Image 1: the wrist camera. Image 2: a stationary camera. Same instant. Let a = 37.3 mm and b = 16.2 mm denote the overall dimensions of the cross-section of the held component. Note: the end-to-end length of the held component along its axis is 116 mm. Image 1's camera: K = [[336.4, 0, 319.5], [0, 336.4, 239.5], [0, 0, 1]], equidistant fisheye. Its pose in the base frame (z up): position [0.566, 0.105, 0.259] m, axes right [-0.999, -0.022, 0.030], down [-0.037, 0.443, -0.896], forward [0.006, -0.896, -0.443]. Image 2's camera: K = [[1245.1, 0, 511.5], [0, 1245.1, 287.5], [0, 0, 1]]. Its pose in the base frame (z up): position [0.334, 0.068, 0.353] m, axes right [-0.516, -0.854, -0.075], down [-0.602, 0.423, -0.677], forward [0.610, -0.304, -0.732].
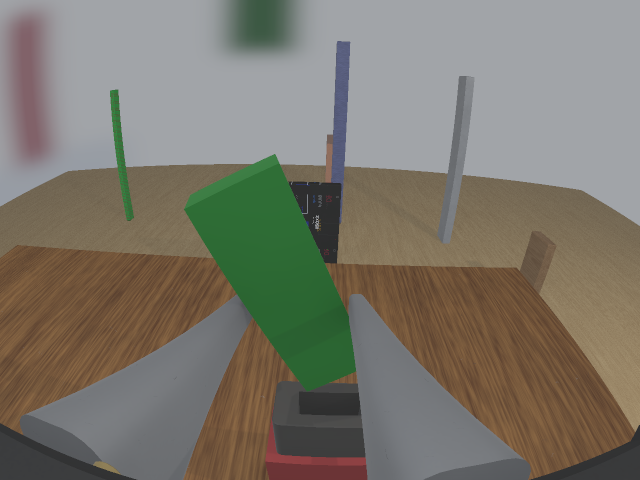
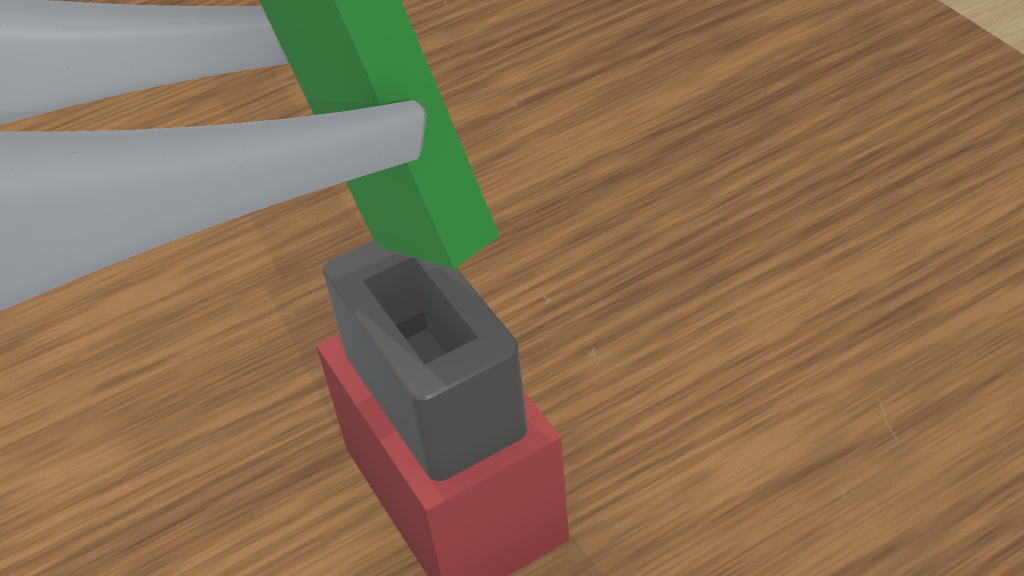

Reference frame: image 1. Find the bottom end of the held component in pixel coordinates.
(335, 368)

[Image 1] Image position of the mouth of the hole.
(330, 403)

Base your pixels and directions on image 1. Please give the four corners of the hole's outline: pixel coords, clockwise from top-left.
(298, 391), (362, 393), (364, 415), (297, 414)

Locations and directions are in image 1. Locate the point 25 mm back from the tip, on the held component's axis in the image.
(319, 340)

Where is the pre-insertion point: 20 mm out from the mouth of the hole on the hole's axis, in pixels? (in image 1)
(332, 382)

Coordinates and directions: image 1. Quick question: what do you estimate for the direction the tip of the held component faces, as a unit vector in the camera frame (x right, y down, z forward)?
[0.35, 0.80, 0.49]

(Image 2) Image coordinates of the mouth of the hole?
(418, 308)

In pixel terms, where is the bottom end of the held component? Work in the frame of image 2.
(436, 241)

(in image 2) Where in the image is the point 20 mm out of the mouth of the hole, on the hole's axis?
(409, 258)

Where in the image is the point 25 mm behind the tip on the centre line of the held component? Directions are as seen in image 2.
(400, 160)

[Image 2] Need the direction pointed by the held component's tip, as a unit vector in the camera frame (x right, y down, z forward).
[0.34, 0.81, 0.47]

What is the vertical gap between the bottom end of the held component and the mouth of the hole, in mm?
23

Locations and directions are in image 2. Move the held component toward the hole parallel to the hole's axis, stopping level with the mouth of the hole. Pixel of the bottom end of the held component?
(445, 298)

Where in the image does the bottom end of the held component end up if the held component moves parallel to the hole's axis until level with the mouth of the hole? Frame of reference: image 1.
(332, 393)

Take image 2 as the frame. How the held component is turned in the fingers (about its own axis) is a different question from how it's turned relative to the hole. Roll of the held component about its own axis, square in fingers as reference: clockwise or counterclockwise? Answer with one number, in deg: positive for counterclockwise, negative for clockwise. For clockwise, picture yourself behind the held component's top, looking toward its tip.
14

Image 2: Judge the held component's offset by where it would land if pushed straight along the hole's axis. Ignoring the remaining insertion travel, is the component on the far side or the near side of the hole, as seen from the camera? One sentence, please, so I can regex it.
It is on the far side.

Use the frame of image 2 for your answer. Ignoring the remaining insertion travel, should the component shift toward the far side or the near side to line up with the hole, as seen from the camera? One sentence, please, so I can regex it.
It should shift toward the near side.

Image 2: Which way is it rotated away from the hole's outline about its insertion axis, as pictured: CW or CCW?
CCW

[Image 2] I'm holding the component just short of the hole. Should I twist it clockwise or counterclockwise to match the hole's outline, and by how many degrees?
Clockwise, 13 degrees.

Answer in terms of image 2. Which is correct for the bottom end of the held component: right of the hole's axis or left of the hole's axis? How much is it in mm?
8 mm right

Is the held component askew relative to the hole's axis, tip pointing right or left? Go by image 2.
right

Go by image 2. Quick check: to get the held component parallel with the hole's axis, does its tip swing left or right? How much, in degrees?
13 deg left

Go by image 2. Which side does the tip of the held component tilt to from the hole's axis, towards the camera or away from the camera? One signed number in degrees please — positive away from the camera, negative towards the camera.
-19

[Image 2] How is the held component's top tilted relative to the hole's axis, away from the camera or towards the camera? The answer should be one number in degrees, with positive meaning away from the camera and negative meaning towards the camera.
19

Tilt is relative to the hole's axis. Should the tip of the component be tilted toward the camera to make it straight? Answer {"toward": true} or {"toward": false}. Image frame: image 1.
{"toward": true}
